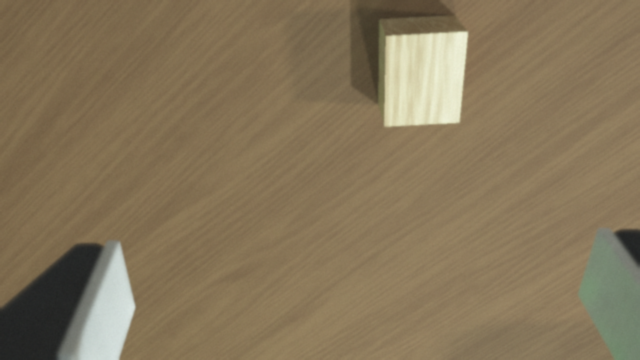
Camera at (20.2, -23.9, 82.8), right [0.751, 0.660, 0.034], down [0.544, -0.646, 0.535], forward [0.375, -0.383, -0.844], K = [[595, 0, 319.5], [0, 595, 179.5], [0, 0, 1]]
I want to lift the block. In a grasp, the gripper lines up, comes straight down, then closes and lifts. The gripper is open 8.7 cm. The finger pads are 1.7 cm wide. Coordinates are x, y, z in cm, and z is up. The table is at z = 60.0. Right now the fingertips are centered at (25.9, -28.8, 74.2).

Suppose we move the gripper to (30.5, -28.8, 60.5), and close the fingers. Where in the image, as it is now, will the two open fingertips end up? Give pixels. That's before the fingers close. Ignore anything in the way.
(305, 105) and (515, 101)

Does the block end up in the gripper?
Yes
